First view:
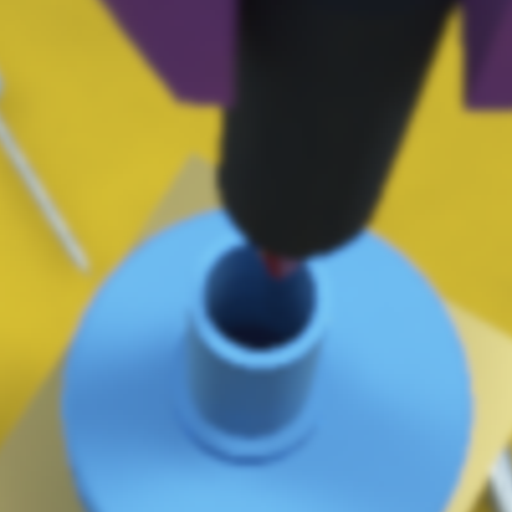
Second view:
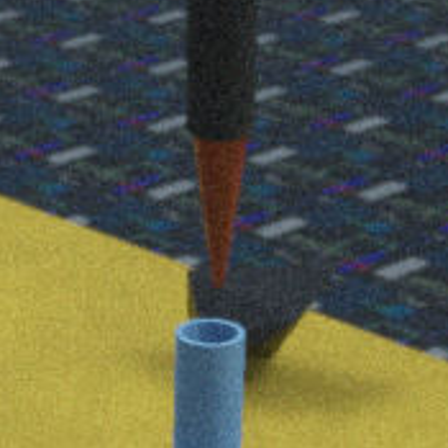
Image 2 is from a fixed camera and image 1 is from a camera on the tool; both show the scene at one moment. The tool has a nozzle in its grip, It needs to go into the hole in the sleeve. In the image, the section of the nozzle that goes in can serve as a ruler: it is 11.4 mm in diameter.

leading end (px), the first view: [278, 266]
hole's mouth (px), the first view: [260, 295]
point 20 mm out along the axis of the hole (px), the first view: [267, 239]
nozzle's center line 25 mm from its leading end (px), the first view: [292, 207]
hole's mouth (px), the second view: [210, 332]
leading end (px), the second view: [218, 284]
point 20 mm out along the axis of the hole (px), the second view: [212, 243]
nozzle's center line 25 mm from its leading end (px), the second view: [219, 174]
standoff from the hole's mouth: 11.1 mm
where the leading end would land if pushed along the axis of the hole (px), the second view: [216, 333]
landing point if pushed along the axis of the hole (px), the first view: [274, 296]
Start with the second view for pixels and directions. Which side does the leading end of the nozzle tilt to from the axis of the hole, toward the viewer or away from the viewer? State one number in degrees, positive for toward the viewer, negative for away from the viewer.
-4.2
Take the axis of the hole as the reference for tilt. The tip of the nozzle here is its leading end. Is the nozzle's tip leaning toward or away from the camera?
It's leaning away from the camera.
